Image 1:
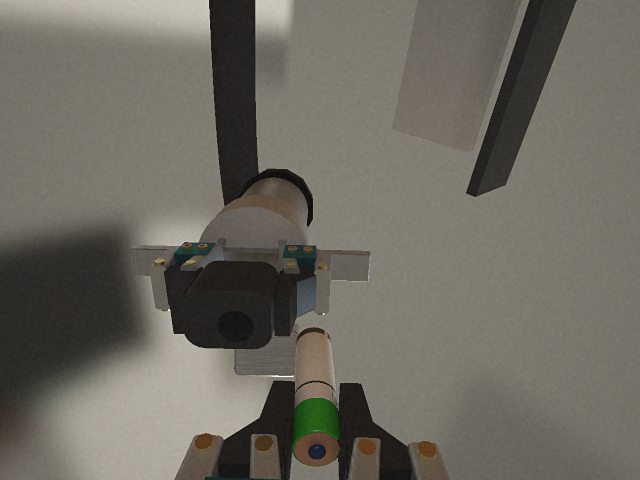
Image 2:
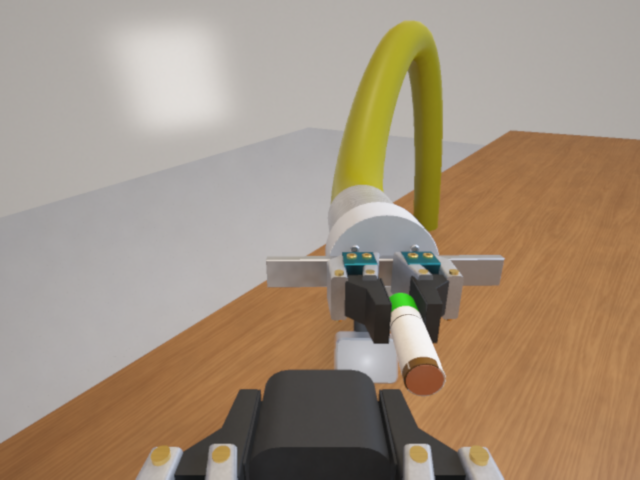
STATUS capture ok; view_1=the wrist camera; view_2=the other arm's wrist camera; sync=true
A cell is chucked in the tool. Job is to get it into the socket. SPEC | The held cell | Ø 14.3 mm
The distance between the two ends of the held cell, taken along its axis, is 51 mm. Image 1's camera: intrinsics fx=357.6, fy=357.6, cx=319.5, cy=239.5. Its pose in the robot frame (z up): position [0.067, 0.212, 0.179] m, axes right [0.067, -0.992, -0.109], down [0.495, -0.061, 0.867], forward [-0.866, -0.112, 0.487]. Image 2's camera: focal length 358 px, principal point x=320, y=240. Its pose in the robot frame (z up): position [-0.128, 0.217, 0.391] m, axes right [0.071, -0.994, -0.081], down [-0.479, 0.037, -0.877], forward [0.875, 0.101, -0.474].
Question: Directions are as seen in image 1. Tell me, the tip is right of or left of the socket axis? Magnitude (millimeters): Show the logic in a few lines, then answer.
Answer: Tip at x=313, y=341, socket at x=235, y=326
Gap along the axis ≈ 2.3 mm
Pushed straight in, it lands at x=313, y=337
Its miss has a component of 78.8 px right
Scale that way ≈ 2.39 px/mm
Offset = 78.8 / 2.39 = 33.0 mm
Answer: right, 33.0 mm
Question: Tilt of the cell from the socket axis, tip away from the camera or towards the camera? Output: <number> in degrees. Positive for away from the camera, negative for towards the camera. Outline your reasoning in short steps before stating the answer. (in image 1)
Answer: Tip at x=313, y=341
50 mm back along its center line: x=316, y=449
If it were straight, that would be at x=310, y=450
The difference has a component of 1.1 px towards the camera
At about 2.58 px/mm, that's 1.1 / 2.58 = 0.4 mm
Its back end leans asin(0.4 / 50) = 0° that way
Answer: 0
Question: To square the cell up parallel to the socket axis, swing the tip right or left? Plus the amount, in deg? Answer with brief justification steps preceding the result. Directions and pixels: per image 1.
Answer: Tip at x=313, y=341
50 mm back along its center line: x=316, y=449
If it were straight, that would be at x=310, y=450
The difference has a component of 6.1 px right
At about 3.47 px/mm, that's 6.1 / 3.47 = 1.8 mm
Its back end leans asin(1.8 / 50) = 2° that way, so its tip points left
Answer: right, 2°
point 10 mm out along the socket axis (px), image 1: x=229, y=341
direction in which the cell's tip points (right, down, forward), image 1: [-0.04, -0.36, 0.93]
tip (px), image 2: x=424, y=380
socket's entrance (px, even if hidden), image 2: x=329, y=396
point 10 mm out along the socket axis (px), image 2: x=329, y=375
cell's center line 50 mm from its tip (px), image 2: x=399, y=306
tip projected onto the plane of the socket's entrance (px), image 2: x=426, y=385
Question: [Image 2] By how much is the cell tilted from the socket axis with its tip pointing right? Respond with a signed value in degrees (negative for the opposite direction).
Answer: -2
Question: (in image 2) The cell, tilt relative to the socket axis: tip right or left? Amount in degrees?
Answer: left, 2°
